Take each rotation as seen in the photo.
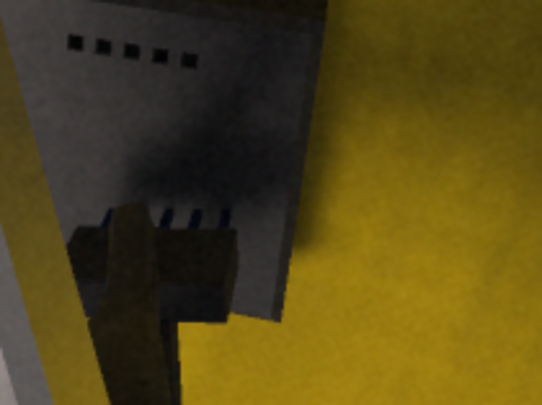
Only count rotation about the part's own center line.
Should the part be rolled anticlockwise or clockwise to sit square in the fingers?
anticlockwise
